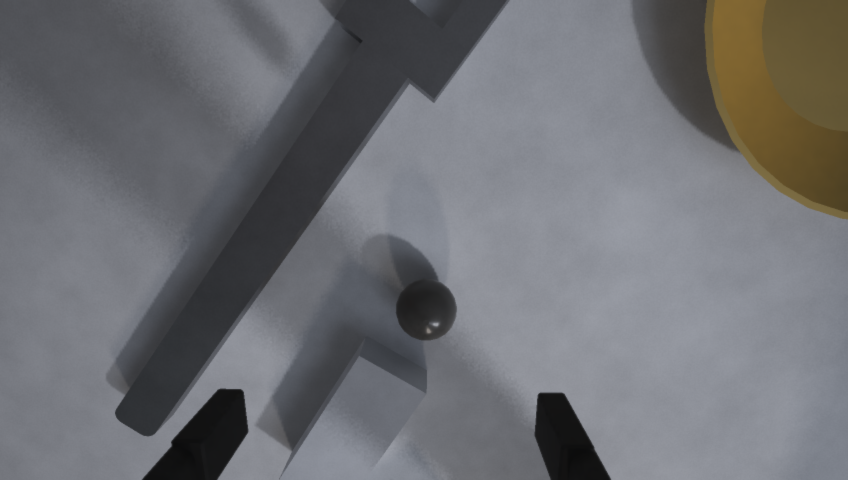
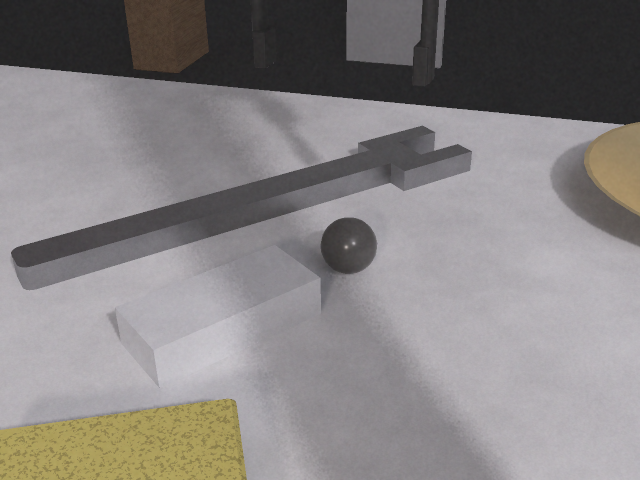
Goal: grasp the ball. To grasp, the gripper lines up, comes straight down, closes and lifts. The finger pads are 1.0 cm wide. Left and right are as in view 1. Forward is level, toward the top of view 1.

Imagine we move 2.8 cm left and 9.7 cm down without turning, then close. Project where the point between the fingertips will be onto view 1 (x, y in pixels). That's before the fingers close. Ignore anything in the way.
[355, 284]

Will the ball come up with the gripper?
No.
